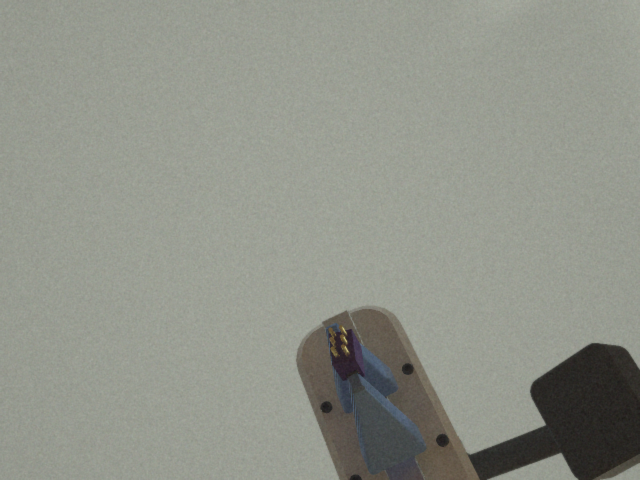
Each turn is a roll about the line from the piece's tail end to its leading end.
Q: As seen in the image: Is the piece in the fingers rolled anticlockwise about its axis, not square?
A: No
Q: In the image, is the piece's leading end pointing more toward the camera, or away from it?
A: Toward
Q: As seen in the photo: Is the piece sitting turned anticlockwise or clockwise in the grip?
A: Clockwise
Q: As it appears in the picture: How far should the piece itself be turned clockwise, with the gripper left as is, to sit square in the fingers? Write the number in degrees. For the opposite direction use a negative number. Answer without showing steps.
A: -15
